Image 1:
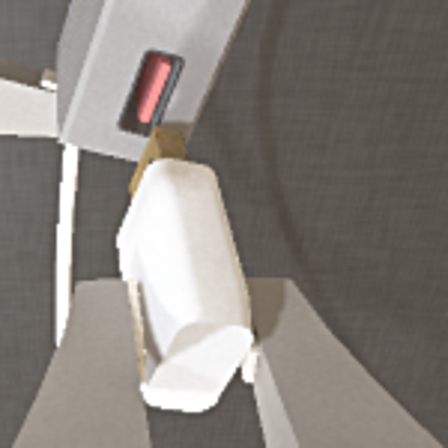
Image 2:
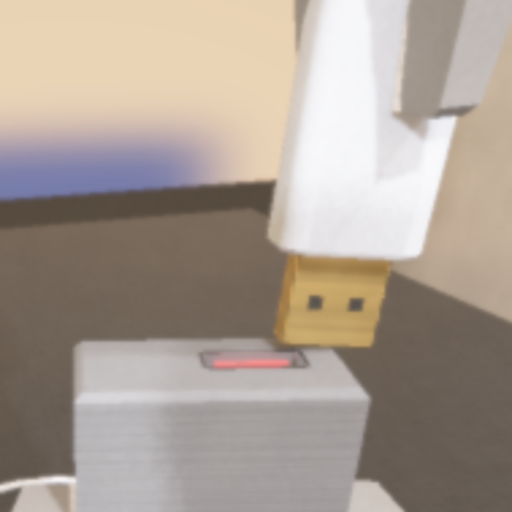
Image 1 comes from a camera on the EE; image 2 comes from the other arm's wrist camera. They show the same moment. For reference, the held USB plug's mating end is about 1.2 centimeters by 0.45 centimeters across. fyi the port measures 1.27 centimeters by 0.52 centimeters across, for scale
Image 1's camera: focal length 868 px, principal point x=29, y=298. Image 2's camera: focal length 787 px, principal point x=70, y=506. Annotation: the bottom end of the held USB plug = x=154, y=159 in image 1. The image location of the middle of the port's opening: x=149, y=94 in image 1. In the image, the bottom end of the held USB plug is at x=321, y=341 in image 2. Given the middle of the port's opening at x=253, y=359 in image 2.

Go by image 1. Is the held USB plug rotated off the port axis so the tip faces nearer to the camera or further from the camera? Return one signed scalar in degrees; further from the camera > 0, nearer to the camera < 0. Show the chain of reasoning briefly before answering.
If it were straight, the held USB plug would be seen about 32° from end-on
It's seen about 37° from end-on
Its tail end leans 37 - 32 = 5° further from the camera, so its tip points nearer to the camera
Answer: -5
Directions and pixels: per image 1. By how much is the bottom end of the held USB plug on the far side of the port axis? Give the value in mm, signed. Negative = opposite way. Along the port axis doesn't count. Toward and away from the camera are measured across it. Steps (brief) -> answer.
Image 1: tip at x=154, y=159, port at x=149, y=94
Image 2: tip at x=321, y=341, port at x=253, y=359
Let g be the gap along the axis, d the offset away from image 1's camera, and s the offset to the right in image 1
s ≈ -1.2 mm
In image 1 it looks 9.8 mm out along the axis: 0.47 g + 0.88 d + 0.01 s = 9.8
In image 2 it looks 2.9 mm out along the axis: 0.93 g + 0.24 d + 0.26 s = 2.9
Solving: g = 0.7 mm, d = 10.8 mm
Answer: +10.8
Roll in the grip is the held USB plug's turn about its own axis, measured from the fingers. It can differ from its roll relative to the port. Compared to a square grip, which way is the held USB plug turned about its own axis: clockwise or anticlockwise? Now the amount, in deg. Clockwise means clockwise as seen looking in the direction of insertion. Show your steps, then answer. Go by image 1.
Across its tip, its midline runs from x=141, y=156 to x=168, y=161
Square in the fingers, that would run from x=140, y=159 to x=169, y=158
So it's rolled about 16° clockwise
Answer: clockwise, 16°
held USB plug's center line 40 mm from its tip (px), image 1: x=193, y=352
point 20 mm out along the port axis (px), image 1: x=165, y=166
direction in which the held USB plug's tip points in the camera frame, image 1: [-0.02, -0.71, 0.70]
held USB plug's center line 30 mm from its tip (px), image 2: x=375, y=89
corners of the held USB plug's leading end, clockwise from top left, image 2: x=273, y=334, x=359, y=338, x=371, y=348, x=281, y=344
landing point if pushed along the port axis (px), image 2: x=320, y=346
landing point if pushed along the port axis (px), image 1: x=154, y=156
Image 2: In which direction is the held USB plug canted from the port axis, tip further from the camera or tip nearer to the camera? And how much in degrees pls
nearer, 4°
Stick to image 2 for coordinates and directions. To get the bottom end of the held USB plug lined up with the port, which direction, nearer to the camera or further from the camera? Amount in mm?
nearer, 6.8 mm
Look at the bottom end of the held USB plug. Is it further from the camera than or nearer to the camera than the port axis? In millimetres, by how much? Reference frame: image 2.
further, 6.8 mm
